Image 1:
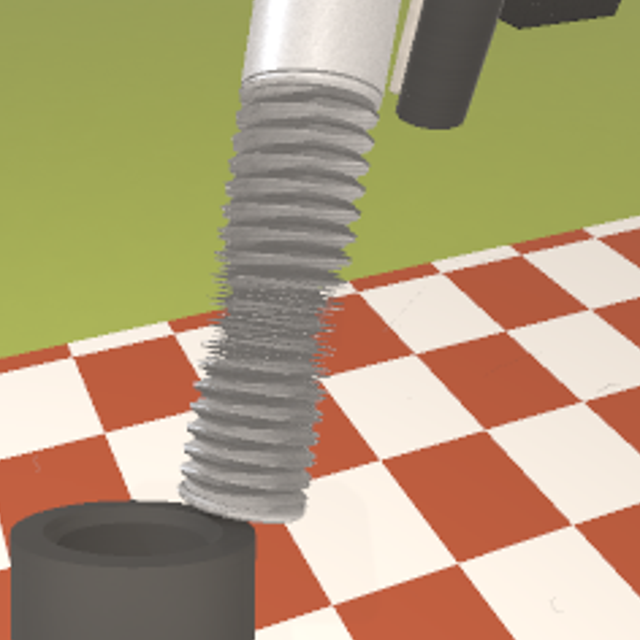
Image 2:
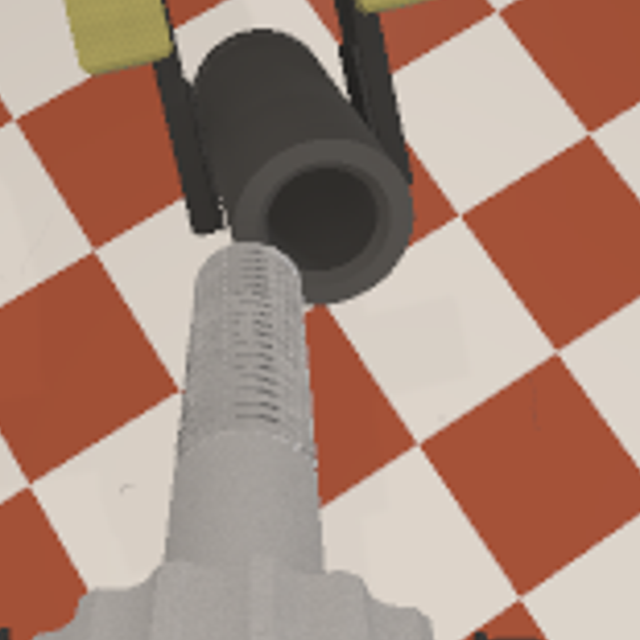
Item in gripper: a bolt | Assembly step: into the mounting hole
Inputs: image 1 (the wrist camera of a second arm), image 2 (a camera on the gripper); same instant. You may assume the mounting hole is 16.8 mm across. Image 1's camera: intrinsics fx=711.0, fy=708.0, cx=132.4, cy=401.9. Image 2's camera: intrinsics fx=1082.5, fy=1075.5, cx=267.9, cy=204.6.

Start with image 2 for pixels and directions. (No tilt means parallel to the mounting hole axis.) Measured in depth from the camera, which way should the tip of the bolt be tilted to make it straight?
Toward the camera

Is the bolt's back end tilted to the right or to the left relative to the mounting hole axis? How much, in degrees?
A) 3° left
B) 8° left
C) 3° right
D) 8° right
B

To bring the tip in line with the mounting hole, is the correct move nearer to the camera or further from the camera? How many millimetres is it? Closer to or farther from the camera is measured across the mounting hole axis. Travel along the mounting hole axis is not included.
Nearer, 4.5 mm

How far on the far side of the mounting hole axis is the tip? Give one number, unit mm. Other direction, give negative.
4.5
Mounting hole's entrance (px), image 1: (132, 528)
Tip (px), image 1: (239, 503)
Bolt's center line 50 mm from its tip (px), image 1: (314, 71)
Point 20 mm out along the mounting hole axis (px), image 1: (132, 348)
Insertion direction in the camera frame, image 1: [0.00, 1.00, 0.10]
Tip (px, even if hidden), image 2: (248, 288)
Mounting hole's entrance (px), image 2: (324, 225)
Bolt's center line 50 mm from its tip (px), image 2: (244, 506)
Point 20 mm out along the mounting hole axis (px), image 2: (356, 288)
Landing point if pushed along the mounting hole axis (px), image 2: (247, 284)
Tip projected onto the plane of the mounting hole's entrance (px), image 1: (239, 513)

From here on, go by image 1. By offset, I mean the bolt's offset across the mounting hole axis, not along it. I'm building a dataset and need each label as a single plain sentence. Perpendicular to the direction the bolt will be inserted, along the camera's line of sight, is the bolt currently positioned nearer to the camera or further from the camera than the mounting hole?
It is positioned further from the camera.

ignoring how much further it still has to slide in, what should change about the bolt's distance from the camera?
make it closer

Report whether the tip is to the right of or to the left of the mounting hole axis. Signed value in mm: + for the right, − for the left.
12.3

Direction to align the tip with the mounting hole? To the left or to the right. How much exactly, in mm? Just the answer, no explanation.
Left, 12.3 mm
